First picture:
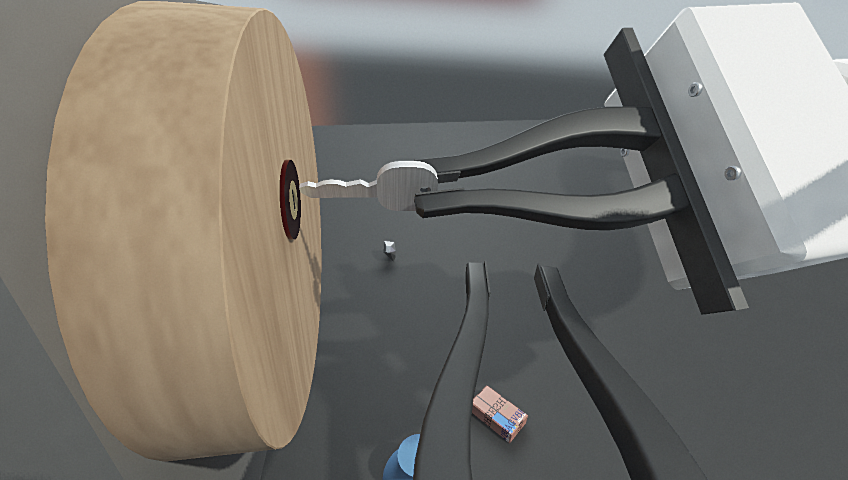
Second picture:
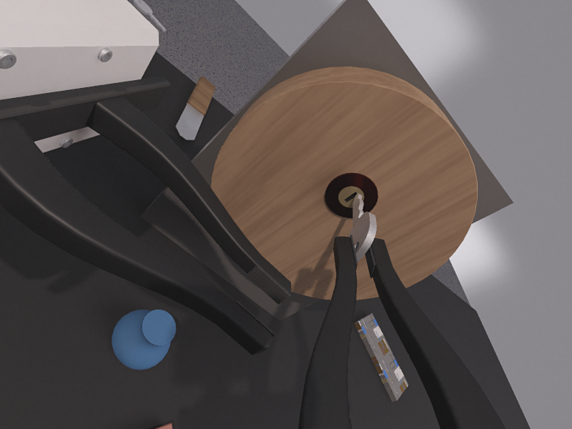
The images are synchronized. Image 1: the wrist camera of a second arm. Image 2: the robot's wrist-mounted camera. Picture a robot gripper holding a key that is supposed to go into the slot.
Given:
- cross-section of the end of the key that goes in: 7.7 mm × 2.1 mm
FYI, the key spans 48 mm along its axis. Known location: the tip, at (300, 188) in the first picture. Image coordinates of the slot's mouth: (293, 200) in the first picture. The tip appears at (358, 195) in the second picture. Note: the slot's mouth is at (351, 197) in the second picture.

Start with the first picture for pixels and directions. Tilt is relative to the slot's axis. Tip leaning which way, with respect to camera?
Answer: Away from the camera.
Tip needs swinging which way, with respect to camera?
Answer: Toward the camera.
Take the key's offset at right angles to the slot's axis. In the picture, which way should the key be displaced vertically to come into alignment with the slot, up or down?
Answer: Down
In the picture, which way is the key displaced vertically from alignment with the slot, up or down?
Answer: Up
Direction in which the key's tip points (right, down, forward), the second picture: [0.16, -0.54, 0.83]
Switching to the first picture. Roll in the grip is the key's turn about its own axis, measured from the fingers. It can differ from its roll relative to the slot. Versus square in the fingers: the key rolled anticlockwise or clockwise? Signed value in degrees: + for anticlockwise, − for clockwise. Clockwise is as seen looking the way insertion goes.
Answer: -21.1
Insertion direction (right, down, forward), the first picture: [-0.99, 0.03, -0.16]
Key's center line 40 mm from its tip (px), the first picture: (413, 187)
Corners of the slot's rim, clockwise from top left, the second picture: (344, 199), (355, 191), (358, 194), (346, 202)
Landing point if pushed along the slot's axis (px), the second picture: (358, 192)
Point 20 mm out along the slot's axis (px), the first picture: (350, 199)
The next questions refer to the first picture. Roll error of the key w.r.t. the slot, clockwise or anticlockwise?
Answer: Anticlockwise
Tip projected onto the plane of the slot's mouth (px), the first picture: (292, 188)
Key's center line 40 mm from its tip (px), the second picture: (359, 241)
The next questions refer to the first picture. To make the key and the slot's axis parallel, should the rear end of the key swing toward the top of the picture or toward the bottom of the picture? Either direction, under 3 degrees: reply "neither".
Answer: neither
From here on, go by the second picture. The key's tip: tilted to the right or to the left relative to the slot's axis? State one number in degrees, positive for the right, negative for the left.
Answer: 0.8
